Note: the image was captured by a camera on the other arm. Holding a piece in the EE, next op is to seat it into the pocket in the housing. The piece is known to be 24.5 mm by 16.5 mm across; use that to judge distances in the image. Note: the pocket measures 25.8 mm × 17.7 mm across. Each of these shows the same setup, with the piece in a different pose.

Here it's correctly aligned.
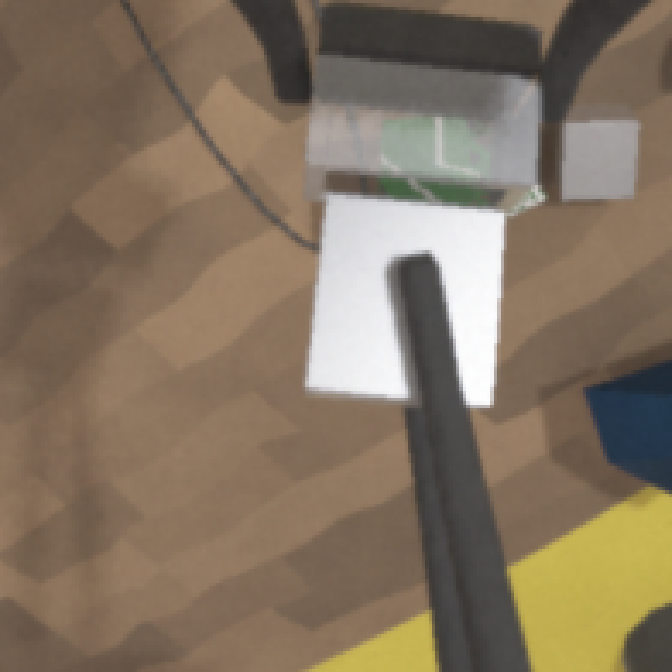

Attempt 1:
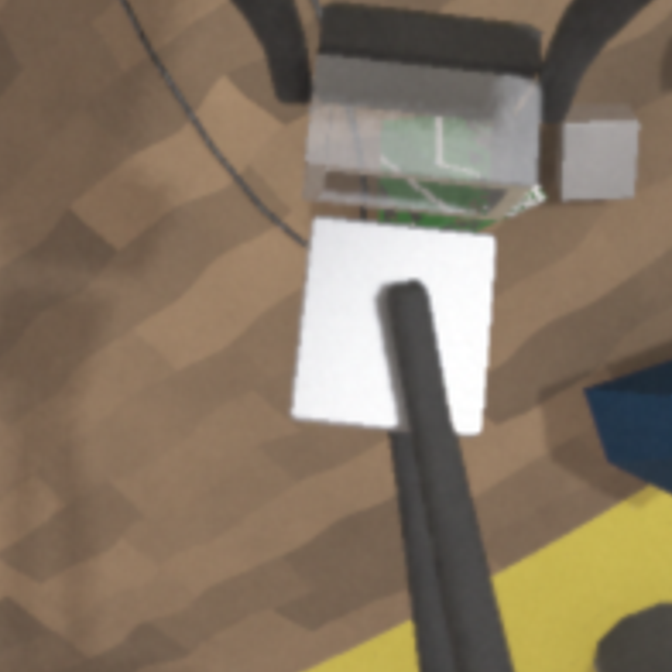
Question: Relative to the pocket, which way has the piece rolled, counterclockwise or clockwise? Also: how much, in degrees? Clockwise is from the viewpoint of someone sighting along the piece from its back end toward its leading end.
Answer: 1.8 degrees clockwise

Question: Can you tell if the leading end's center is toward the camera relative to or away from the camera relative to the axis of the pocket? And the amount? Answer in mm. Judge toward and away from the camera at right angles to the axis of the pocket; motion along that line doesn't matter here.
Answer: 2.0 mm toward

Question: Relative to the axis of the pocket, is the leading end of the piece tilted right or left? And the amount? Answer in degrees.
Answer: 0.0 degrees

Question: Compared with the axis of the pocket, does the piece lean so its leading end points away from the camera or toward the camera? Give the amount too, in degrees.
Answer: 0.0 degrees

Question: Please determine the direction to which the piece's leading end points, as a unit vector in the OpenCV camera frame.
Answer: [0.11, -0.94, 0.32]
